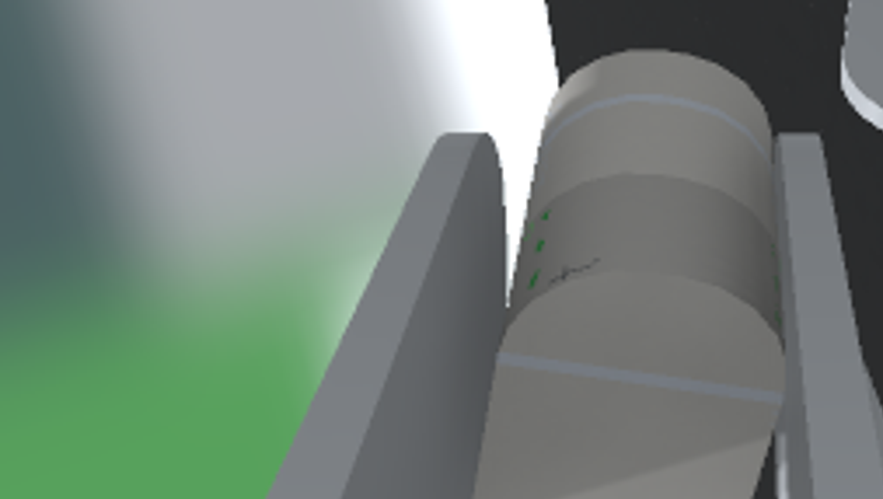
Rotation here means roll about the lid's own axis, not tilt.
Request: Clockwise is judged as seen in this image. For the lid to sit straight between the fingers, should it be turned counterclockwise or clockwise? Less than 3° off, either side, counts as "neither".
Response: Counterclockwise
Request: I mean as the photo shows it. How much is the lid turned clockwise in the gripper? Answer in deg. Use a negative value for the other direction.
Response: 11
